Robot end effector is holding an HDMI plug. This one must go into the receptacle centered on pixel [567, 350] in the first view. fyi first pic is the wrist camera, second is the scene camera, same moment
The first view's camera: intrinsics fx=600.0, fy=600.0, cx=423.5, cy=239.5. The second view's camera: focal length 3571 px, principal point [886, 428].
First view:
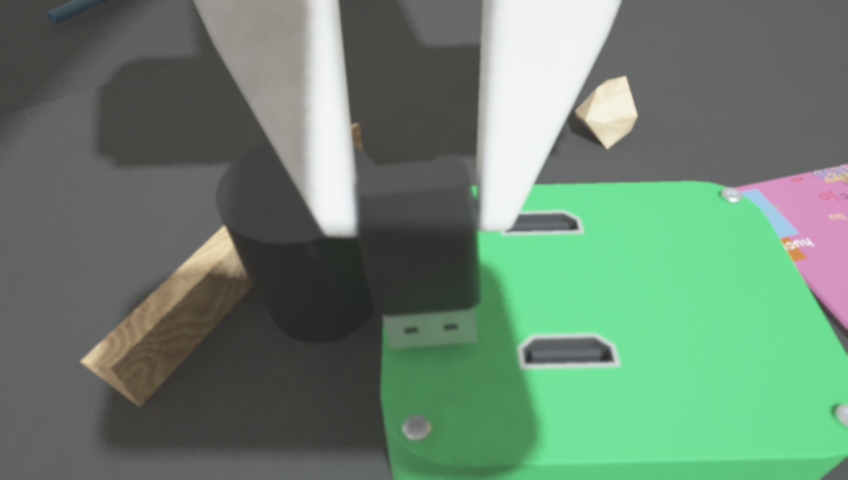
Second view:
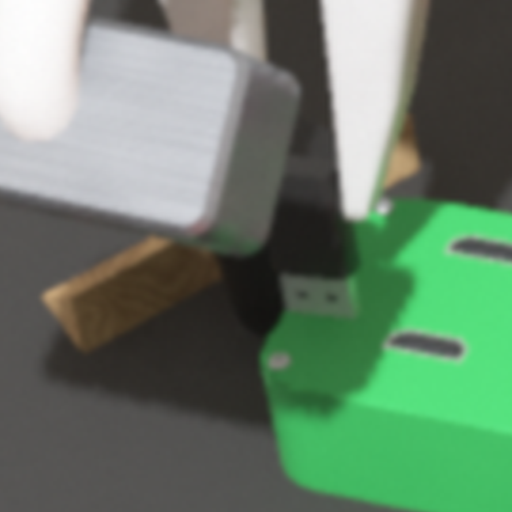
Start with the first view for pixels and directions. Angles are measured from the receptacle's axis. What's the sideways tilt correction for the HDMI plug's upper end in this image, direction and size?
Right, 6°
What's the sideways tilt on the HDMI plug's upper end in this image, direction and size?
Left, 6°
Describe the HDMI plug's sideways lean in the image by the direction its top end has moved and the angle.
Left, 6°
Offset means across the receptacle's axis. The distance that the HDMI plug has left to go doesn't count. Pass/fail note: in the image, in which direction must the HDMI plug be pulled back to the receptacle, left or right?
Right
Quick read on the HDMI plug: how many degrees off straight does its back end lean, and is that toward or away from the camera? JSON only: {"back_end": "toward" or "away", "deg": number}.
{"back_end": "away", "deg": 5}
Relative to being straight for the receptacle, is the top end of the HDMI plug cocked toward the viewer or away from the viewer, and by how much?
Away from the viewer, 5°
